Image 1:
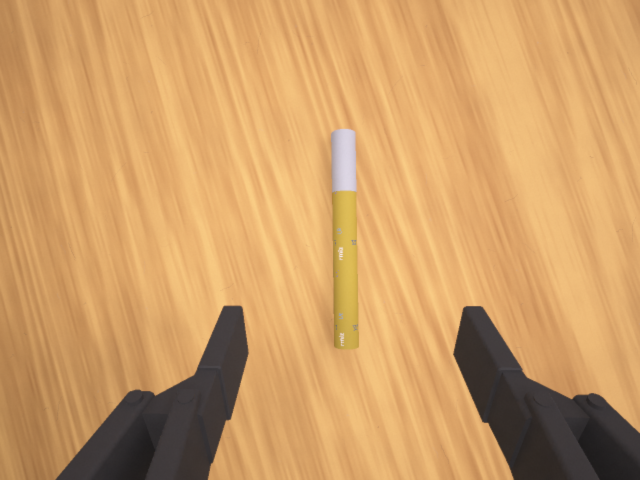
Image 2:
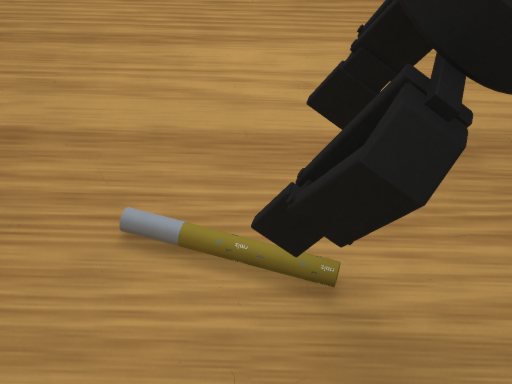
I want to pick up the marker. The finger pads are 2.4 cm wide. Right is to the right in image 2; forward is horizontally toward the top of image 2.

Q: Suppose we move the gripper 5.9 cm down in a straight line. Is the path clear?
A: Yes.
